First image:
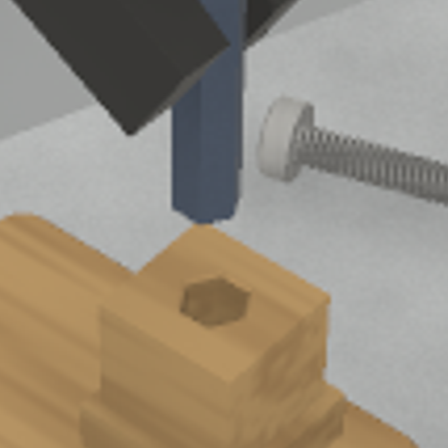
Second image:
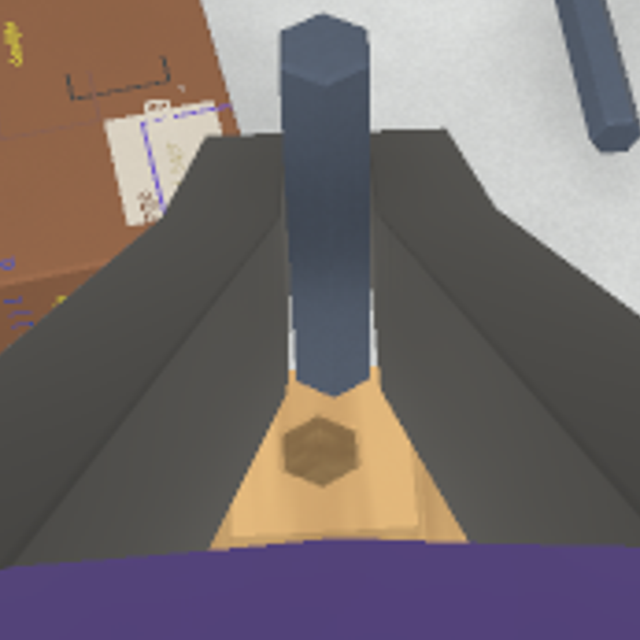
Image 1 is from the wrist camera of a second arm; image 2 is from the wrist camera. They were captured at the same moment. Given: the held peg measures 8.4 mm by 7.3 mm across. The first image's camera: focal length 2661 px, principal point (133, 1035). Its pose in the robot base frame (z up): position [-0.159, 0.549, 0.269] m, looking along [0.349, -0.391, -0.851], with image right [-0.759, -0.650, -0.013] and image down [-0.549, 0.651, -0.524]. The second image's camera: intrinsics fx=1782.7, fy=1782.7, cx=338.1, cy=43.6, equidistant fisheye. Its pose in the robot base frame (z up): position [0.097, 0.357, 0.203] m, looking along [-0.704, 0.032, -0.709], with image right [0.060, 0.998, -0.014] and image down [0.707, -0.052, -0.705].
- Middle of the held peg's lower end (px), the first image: (206, 204)
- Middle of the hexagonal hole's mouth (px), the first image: (214, 299)
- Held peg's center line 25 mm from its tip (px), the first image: (209, 20)
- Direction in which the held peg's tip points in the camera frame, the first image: [0.01, 0.52, 0.85]
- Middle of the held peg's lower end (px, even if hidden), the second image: (332, 365)
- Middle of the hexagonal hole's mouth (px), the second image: (319, 448)
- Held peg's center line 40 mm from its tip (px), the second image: (325, 90)
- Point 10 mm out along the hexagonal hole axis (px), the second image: (317, 396)
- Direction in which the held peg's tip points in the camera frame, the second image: [0.01, 0.71, 0.71]
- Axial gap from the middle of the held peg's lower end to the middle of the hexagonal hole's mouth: 16 mm
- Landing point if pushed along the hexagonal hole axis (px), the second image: (335, 447)
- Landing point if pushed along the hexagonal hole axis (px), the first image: (205, 306)

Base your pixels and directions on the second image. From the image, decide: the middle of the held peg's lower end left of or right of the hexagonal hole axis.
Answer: Right

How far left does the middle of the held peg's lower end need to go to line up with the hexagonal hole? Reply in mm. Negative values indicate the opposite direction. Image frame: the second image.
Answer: 2

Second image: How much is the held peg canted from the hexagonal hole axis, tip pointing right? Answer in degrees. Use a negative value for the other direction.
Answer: 0
